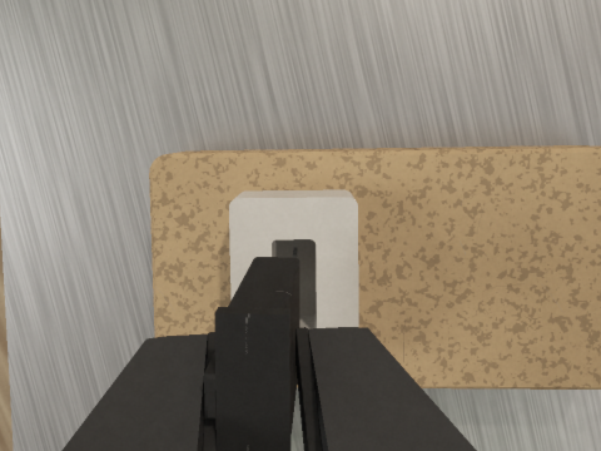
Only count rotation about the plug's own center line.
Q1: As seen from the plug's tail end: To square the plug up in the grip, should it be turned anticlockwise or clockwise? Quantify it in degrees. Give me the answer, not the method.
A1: Anticlockwise, 2 deg

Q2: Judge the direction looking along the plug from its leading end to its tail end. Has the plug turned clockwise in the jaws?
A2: No

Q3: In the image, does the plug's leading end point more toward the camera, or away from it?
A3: Away
